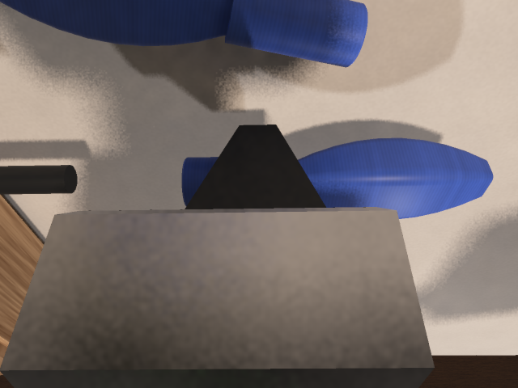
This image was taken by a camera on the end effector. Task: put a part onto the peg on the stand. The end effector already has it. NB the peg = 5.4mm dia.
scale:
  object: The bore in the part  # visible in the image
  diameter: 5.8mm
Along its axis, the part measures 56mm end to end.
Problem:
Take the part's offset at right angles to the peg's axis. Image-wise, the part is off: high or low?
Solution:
Low

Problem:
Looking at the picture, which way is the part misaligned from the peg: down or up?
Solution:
Down

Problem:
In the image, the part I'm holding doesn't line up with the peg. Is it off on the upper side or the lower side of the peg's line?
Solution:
lower

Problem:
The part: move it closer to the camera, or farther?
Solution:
Closer
